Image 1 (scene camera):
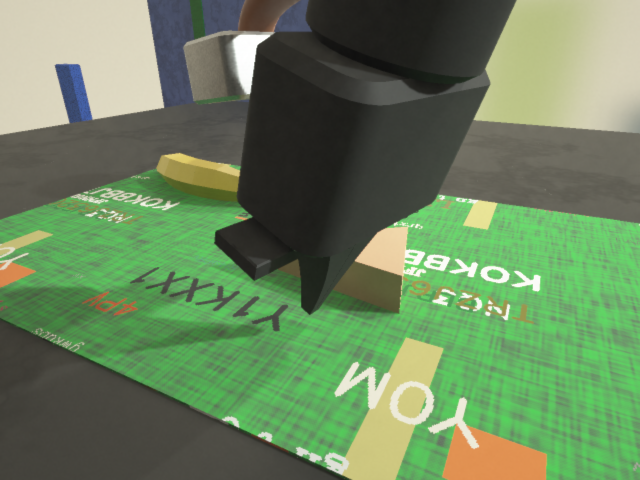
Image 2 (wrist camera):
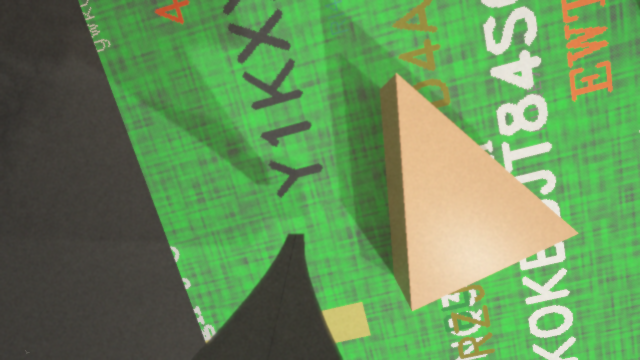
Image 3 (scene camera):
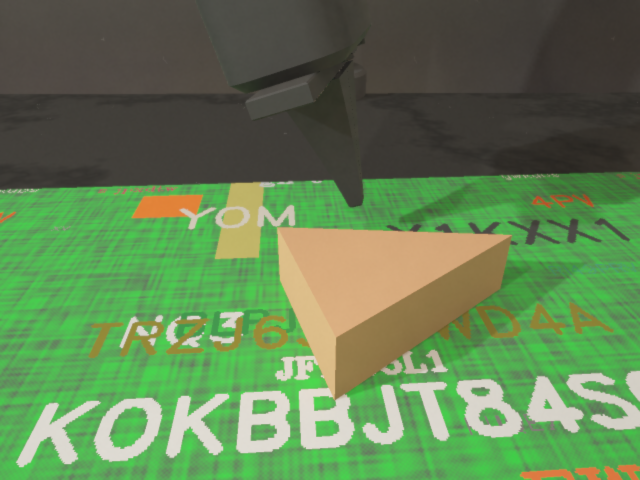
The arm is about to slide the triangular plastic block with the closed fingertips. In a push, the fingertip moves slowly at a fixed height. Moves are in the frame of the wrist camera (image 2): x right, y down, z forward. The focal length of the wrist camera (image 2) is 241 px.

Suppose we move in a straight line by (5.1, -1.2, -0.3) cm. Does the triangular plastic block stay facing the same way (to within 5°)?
Yes

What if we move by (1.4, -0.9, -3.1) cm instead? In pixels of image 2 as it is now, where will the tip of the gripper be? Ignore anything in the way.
(342, 231)

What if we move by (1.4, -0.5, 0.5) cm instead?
(335, 220)
